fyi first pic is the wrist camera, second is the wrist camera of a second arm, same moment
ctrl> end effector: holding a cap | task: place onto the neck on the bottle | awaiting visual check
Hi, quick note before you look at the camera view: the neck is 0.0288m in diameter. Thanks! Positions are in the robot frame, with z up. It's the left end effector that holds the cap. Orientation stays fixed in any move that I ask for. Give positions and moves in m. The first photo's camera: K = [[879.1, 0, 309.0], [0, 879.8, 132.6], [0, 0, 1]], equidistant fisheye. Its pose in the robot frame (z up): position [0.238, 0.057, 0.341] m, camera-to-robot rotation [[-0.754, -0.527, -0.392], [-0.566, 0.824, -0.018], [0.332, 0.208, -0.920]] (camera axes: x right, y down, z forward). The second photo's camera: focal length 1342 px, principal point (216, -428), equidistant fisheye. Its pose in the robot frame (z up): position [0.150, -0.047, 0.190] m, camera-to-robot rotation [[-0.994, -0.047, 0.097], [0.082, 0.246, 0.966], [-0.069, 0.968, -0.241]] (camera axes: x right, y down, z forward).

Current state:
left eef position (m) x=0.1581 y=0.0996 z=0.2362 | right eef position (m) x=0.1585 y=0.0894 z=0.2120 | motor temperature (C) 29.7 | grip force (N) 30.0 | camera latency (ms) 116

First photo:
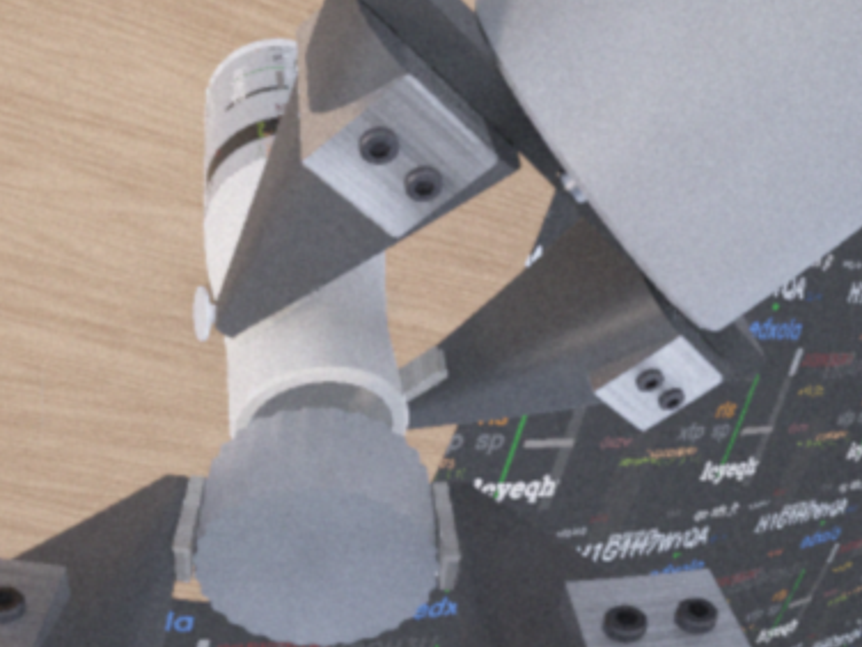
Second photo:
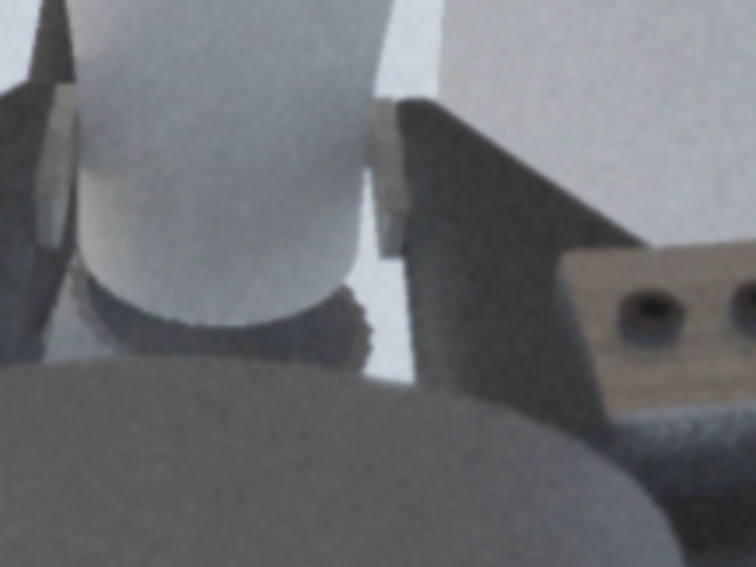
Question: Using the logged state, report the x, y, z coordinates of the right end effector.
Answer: x=0.1585 y=0.0894 z=0.2120
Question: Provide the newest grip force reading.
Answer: 30.0 N
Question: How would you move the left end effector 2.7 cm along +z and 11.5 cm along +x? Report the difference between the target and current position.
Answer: x=0.1150 y=0.0000 z=0.0270
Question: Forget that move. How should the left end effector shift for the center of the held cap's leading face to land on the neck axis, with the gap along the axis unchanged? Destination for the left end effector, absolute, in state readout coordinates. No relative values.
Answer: x=0.1586 y=0.0970 z=0.2373
